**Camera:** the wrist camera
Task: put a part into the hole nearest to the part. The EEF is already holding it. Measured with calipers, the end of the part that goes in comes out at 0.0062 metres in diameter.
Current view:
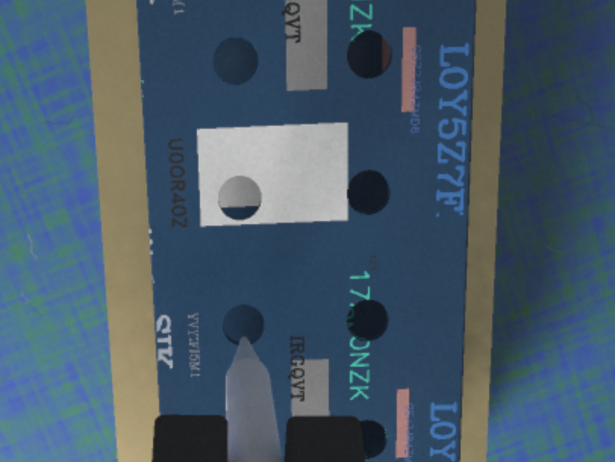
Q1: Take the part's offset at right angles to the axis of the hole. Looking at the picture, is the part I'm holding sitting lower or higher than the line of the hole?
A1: lower

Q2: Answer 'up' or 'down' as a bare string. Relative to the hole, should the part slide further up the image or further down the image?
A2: up

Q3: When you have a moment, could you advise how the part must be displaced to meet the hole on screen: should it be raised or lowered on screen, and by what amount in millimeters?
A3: Raised, 1 mm
